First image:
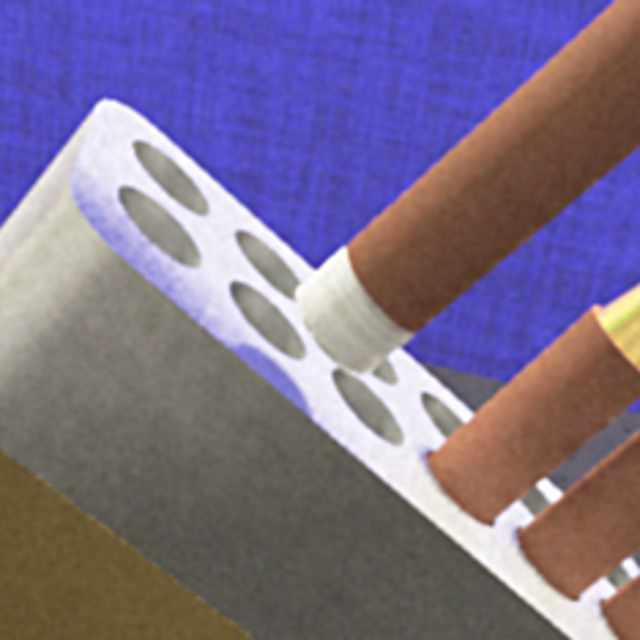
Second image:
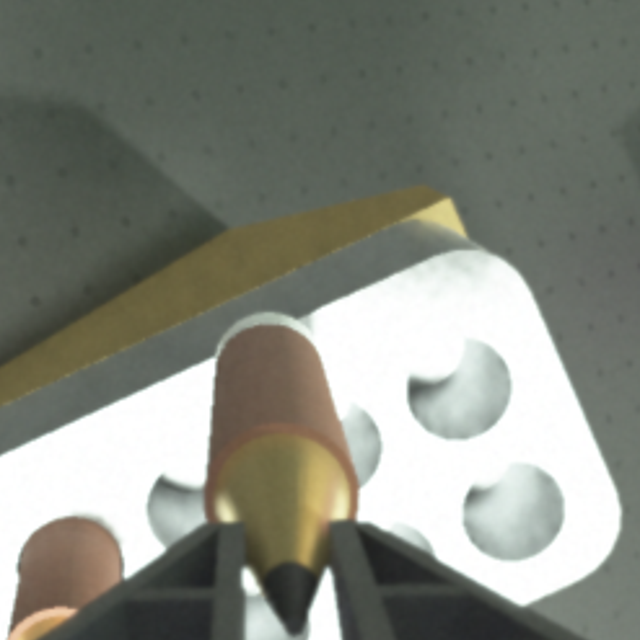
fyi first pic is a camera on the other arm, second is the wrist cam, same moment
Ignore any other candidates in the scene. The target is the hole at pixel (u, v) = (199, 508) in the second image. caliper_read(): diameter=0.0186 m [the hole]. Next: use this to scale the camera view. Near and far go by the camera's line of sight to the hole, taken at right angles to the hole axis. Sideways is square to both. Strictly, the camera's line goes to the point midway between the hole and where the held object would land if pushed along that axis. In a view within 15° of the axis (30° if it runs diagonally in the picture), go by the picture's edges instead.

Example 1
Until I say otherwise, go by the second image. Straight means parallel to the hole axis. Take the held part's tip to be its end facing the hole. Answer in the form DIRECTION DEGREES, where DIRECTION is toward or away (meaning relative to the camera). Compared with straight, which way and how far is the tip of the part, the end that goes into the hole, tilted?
away 3
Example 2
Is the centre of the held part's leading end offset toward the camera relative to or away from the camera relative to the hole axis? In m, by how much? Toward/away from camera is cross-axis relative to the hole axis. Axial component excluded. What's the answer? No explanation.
0.0244 m toward
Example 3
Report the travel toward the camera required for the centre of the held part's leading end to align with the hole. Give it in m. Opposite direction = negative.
-0.0244
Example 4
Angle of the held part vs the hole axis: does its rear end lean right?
no
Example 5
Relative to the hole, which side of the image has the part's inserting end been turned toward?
Right
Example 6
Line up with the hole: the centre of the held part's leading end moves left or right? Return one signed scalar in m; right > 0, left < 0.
-0.0169
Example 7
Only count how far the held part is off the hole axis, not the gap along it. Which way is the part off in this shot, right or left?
It's off to the right.
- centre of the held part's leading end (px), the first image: [329, 334]
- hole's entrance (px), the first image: [368, 407]
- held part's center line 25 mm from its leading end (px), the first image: [453, 227]
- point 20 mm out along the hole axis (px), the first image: [451, 328]
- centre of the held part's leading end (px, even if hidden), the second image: [268, 364]
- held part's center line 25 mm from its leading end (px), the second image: [271, 398]
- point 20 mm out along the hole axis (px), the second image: [206, 550]
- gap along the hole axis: 0.0117 m
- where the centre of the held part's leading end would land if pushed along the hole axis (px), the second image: [261, 348]
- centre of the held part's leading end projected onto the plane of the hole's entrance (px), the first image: [279, 385]
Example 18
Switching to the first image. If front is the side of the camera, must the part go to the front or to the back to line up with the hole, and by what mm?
To the back, 26.6 mm.
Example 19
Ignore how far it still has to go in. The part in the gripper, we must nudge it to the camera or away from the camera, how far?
Away from the camera, 26.6 mm.
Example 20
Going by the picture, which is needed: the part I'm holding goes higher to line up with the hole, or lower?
lower
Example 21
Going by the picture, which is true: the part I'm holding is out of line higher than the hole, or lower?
higher
